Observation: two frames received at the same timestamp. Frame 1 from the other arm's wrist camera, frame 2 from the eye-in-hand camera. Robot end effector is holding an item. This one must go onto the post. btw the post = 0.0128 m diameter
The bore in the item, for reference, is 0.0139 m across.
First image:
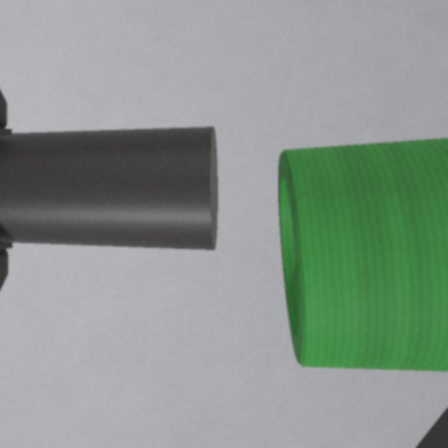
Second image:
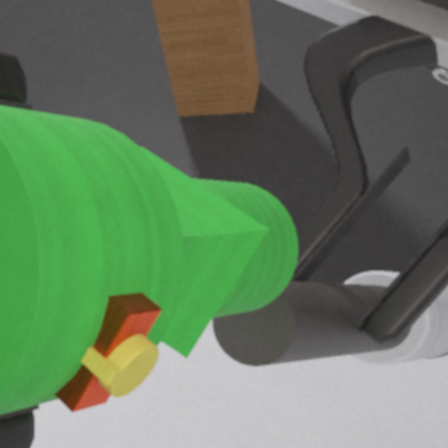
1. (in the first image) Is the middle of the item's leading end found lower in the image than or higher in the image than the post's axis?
lower
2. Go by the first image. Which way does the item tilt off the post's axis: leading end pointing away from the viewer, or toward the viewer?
toward
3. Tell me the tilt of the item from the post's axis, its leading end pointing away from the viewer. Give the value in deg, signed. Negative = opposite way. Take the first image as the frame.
-2
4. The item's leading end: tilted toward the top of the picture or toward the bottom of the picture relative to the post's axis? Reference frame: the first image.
down
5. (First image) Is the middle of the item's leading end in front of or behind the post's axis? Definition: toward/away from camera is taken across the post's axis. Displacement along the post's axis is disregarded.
in front
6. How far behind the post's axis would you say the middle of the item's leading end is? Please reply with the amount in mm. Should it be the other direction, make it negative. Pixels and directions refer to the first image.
-8.9
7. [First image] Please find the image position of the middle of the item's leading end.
(288, 256)
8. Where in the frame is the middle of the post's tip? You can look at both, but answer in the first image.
(214, 188)
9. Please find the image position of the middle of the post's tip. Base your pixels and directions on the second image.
(251, 322)
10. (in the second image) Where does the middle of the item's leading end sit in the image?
(233, 247)
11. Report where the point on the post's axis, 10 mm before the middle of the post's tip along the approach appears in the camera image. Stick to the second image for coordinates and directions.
(218, 324)
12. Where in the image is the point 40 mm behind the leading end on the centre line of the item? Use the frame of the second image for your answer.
(60, 255)
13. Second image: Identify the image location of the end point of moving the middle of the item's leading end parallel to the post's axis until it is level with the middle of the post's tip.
(254, 249)
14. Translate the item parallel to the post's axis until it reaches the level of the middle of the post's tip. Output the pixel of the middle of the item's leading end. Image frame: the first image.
(208, 253)
